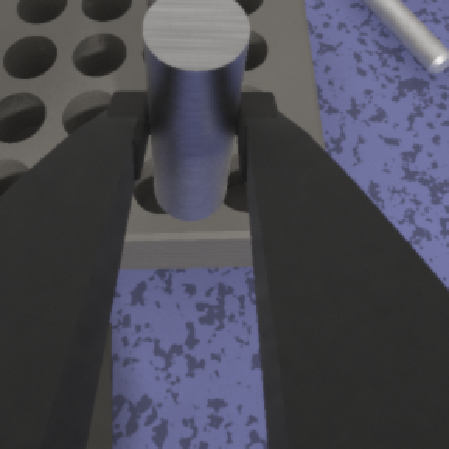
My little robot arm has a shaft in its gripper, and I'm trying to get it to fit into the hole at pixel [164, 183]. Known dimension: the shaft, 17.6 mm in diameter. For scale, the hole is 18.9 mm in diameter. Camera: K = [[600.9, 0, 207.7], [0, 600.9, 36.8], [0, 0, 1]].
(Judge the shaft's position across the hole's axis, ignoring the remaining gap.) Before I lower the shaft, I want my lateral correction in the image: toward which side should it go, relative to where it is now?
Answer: The left.

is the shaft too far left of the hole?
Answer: no

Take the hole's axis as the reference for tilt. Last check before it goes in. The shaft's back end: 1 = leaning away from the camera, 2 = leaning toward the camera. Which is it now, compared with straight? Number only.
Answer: 2

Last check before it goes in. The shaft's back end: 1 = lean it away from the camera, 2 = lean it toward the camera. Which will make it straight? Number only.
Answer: 1

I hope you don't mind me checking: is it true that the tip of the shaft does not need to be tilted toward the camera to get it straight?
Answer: No

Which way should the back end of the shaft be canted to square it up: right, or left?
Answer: It should be canted left.

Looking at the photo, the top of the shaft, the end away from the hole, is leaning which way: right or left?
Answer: right

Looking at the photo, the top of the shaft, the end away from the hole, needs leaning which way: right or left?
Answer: left

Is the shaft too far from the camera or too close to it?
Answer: Too close to the camera, by 15.4 mm.

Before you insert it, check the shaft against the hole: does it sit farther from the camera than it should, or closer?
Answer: Closer

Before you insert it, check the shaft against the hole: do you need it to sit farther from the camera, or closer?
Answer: Farther
